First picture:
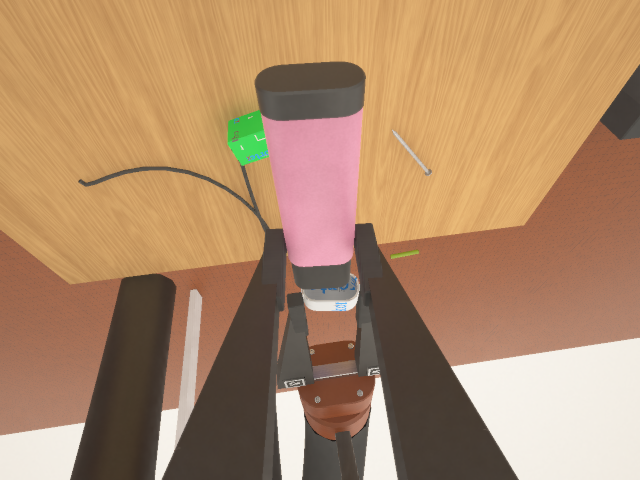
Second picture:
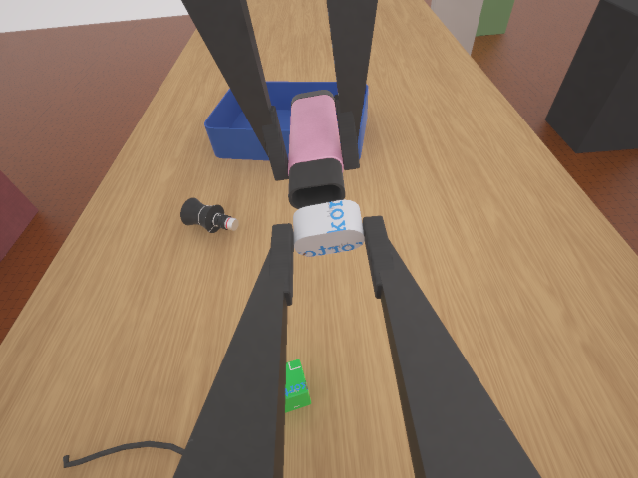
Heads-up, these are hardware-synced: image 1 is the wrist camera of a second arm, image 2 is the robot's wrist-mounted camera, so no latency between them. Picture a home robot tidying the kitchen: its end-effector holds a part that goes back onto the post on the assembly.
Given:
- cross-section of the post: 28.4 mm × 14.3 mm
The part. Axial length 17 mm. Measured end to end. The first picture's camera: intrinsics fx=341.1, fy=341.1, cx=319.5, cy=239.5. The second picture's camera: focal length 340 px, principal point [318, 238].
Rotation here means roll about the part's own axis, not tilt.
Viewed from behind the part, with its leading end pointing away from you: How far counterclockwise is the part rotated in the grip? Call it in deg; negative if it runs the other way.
9
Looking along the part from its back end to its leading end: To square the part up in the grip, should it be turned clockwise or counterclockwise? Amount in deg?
clockwise, 9°
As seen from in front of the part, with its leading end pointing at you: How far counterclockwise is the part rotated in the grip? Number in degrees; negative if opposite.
-9
